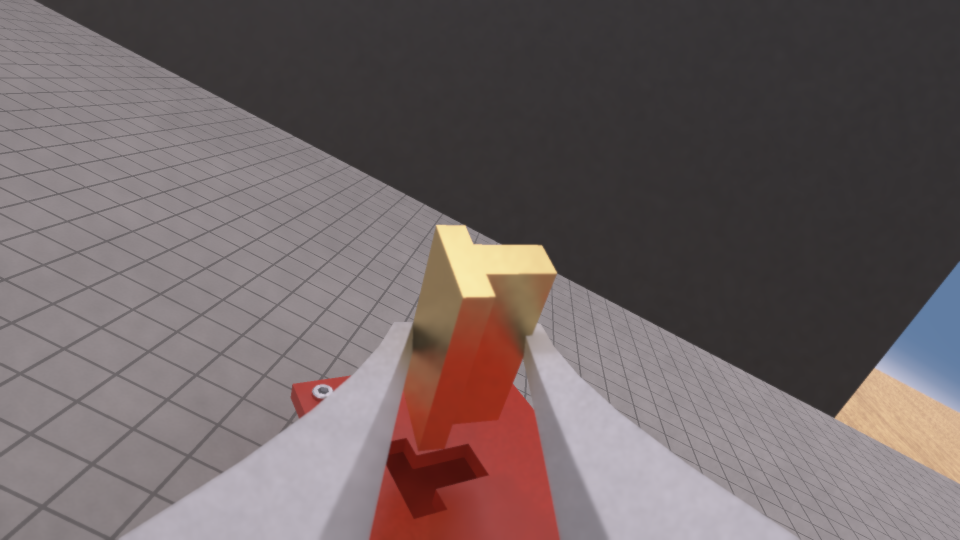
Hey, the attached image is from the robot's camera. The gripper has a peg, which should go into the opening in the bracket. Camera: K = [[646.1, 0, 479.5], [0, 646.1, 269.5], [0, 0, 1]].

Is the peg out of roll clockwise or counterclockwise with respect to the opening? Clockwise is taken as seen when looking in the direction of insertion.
clockwise

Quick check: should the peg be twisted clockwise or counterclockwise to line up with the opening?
counterclockwise

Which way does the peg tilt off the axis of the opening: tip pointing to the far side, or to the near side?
far side

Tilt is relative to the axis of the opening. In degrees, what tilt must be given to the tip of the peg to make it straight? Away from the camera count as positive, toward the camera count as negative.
-11°

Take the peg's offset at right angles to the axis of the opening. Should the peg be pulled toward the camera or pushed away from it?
pulled

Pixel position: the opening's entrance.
[437, 468]

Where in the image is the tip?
[451, 409]

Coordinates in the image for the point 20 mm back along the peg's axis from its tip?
[473, 343]

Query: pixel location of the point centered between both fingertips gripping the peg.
[467, 334]

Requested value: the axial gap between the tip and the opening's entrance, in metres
0.0137

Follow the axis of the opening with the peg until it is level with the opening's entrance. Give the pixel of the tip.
[438, 456]

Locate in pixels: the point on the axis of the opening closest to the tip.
[451, 420]
